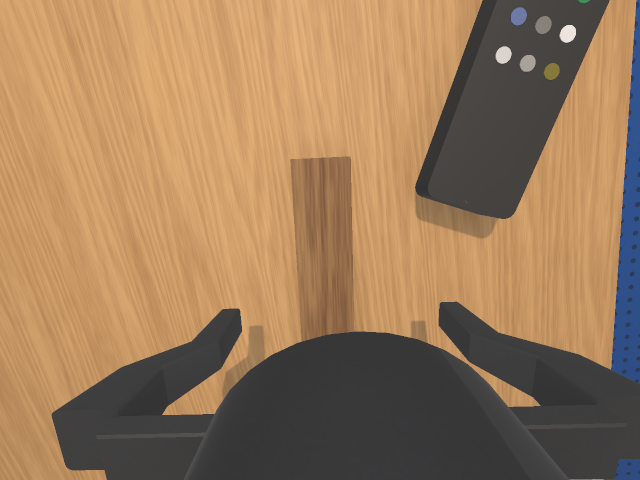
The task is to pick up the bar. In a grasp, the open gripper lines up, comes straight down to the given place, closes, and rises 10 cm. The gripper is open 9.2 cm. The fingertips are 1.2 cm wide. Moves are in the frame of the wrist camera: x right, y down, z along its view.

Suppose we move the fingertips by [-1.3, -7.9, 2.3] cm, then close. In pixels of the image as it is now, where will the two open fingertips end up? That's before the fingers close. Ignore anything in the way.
[229, 165] and [396, 158]

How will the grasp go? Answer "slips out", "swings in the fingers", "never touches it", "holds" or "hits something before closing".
holds
